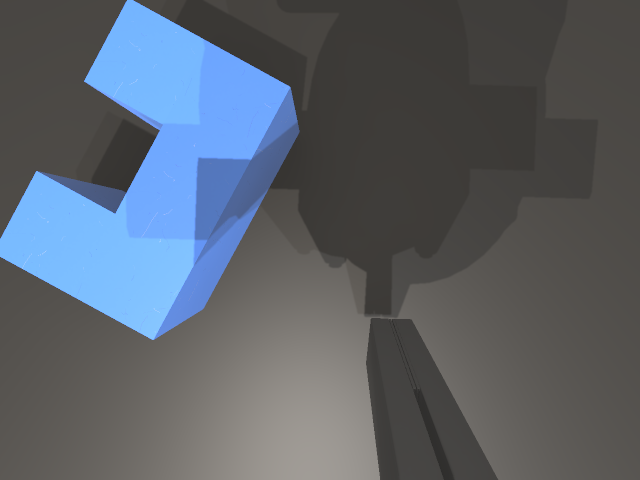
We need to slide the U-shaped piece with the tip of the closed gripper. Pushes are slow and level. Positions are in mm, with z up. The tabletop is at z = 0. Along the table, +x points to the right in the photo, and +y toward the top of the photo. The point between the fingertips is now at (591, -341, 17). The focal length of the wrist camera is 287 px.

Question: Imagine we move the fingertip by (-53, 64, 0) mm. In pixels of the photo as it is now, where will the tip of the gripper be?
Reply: (212, 133)

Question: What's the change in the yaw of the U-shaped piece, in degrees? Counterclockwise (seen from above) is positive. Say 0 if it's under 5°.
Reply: 30
